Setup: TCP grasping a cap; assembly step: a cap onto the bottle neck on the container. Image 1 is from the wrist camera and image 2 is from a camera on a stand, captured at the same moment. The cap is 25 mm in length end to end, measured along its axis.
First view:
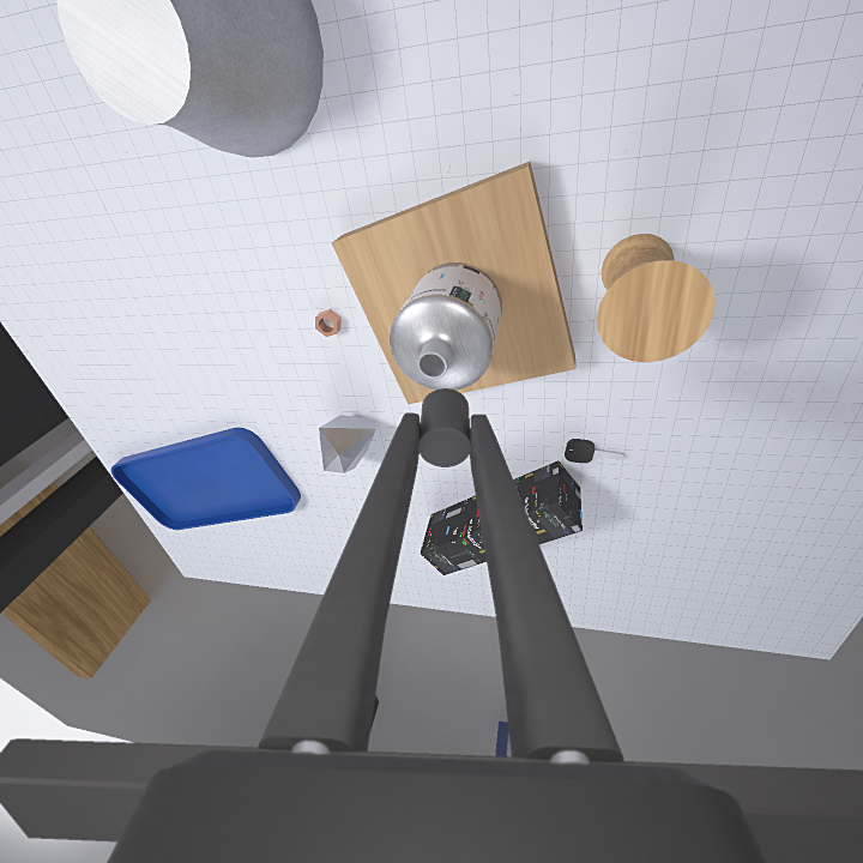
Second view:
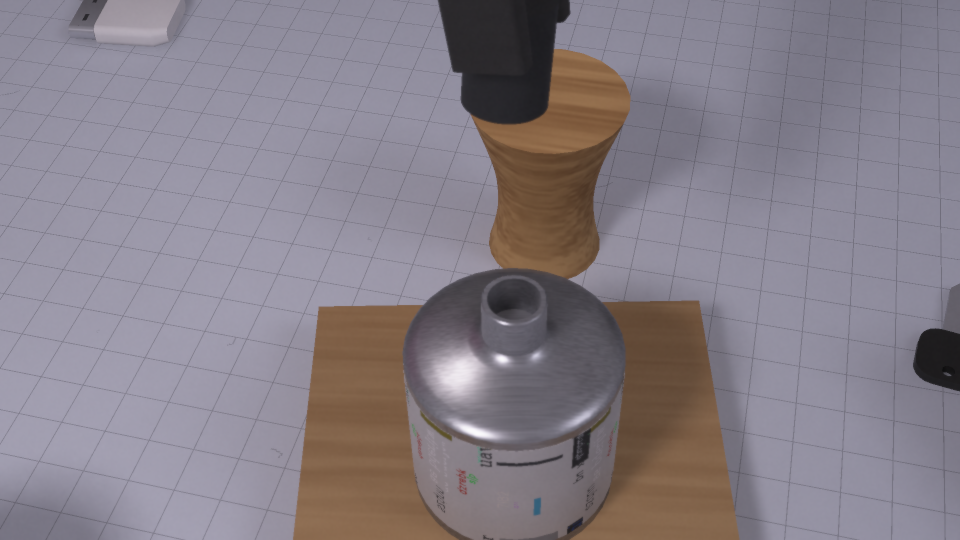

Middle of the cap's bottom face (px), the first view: [445, 407]
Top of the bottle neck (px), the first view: [432, 365]
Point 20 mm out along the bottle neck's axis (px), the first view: [422, 386]
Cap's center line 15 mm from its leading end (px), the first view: [444, 430]
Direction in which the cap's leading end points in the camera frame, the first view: [0.03, -0.62, 0.78]
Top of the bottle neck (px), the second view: [514, 299]
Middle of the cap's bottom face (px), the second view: [504, 102]
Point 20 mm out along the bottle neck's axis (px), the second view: [514, 241]
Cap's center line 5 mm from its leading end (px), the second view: [506, 82]
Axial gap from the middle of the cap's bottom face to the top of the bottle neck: 46.0 mm
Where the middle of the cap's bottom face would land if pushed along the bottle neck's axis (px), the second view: [504, 245]
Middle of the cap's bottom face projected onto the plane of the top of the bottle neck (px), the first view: [463, 354]

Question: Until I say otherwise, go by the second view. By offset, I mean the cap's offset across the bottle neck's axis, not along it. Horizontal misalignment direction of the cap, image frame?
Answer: left

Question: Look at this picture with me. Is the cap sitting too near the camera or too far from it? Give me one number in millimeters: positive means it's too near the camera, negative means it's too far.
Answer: -17.5 mm

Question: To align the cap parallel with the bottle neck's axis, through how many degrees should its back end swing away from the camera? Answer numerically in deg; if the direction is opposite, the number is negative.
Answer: -9.7

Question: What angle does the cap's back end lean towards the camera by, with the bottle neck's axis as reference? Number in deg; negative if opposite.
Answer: -9.7

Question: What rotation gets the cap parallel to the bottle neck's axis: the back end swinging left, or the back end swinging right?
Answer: Left

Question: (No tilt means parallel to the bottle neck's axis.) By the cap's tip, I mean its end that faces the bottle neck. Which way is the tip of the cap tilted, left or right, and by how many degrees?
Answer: Left, 4.0 degrees
